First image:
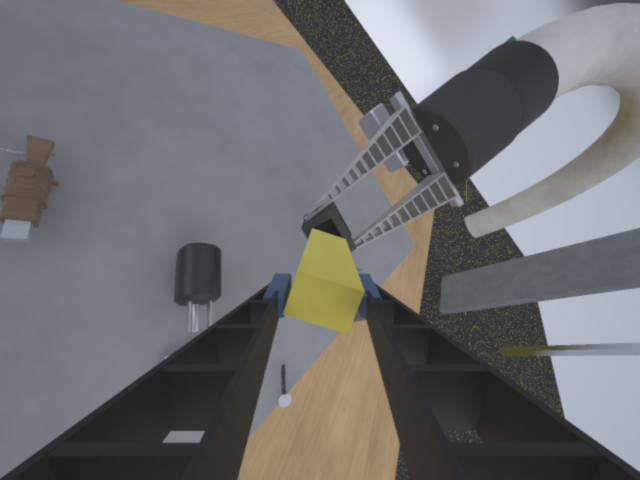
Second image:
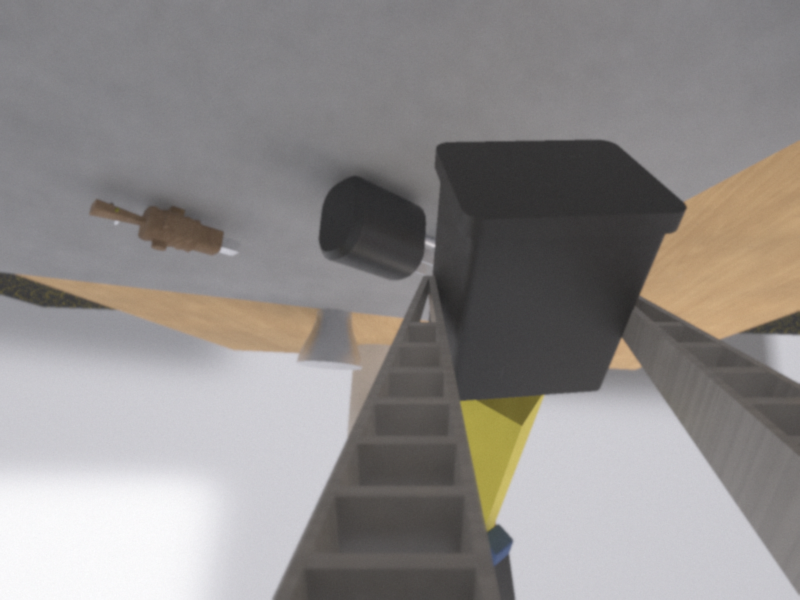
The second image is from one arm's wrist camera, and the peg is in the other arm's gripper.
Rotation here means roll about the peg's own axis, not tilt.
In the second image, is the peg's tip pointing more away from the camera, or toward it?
Toward

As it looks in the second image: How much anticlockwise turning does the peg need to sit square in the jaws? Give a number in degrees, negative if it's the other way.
-18
